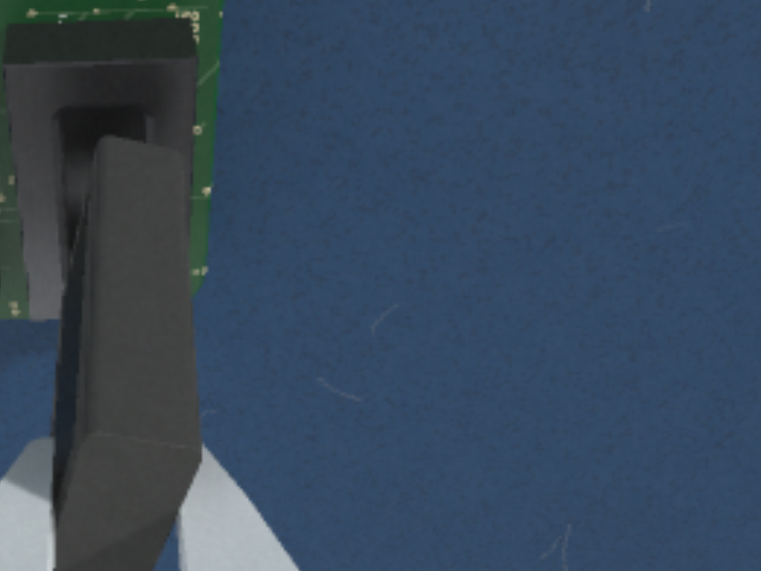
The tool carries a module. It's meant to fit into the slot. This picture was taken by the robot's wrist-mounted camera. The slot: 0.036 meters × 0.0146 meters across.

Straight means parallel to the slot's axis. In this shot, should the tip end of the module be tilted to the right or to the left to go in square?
It should be tilted to the left.
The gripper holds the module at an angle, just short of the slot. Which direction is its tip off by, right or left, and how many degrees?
Right, 2 degrees
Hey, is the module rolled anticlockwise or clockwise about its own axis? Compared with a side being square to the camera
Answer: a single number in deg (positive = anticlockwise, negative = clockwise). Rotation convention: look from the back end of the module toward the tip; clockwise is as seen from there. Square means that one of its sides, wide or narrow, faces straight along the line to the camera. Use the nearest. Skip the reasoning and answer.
-12
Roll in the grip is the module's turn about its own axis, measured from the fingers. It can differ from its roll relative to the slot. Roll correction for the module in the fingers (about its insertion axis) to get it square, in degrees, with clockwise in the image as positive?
-14°
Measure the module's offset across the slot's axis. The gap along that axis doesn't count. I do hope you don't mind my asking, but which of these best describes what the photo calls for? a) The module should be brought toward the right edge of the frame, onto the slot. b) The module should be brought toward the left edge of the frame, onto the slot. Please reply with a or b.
b
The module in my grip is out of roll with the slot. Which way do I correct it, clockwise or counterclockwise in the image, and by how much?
Counterclockwise, by 14°.
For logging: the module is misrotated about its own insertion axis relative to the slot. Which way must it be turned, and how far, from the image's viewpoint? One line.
counterclockwise 14 degrees
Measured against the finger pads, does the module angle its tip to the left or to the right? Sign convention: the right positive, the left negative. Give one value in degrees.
2
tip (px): [118, 234]
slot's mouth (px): [104, 205]
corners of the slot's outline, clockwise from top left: [56, 112], [146, 108], [145, 285], [69, 288]
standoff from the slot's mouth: 1.0 cm
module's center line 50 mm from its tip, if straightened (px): [128, 457]
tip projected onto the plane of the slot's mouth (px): [116, 200]
